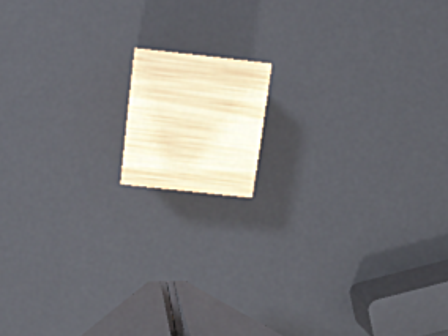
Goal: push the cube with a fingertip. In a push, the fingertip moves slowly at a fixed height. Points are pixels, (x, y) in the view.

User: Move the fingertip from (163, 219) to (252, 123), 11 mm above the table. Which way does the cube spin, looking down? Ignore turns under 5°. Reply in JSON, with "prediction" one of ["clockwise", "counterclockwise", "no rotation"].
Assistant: {"prediction": "counterclockwise"}
